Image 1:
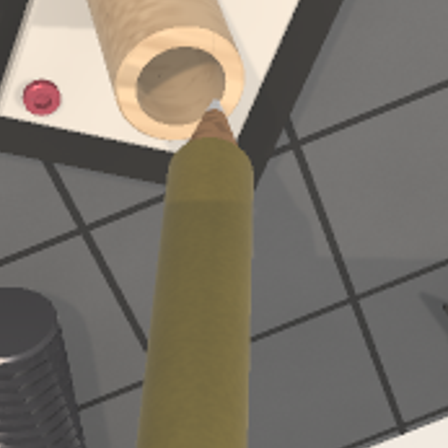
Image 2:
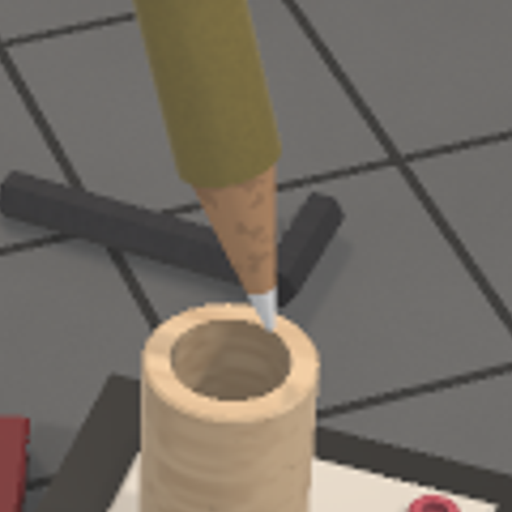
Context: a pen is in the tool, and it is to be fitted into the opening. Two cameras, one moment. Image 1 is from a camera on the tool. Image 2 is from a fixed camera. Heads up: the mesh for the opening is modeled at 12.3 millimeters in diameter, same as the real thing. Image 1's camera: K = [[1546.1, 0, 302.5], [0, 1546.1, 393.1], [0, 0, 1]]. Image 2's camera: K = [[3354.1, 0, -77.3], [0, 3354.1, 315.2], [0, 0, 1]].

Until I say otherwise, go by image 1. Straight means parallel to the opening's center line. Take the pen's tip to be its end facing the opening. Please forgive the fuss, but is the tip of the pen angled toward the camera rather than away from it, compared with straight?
No

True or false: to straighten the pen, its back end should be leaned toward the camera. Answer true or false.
false
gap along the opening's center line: 4.4 mm
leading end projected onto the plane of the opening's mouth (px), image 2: (268, 360)
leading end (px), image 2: (270, 327)

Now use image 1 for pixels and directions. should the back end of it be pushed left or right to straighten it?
right

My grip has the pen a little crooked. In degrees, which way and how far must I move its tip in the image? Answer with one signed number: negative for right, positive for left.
11°
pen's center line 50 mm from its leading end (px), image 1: (201, 309)
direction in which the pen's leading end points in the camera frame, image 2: [0.26, 0.81, 0.53]
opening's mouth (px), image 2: (230, 359)
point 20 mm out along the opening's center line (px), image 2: (237, 206)
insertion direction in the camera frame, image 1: [-0.24, -0.68, 0.69]
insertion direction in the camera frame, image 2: [0.03, 0.75, 0.66]
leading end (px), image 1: (215, 102)

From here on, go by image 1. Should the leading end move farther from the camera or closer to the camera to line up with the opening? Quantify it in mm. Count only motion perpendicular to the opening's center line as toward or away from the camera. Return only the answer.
closer, 1.2 mm

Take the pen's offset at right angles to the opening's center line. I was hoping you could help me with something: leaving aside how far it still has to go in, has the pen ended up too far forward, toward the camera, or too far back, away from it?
back
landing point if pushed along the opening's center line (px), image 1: (209, 84)
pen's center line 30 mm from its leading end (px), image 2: (207, 71)
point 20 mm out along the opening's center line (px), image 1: (211, 174)
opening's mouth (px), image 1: (181, 86)

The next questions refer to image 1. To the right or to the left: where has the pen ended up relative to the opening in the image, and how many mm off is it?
To the right, 3.6 mm

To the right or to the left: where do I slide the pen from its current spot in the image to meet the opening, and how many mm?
To the left, 3.6 mm

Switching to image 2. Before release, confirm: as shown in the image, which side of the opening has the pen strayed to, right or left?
Right

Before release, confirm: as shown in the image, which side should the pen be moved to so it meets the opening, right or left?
Left
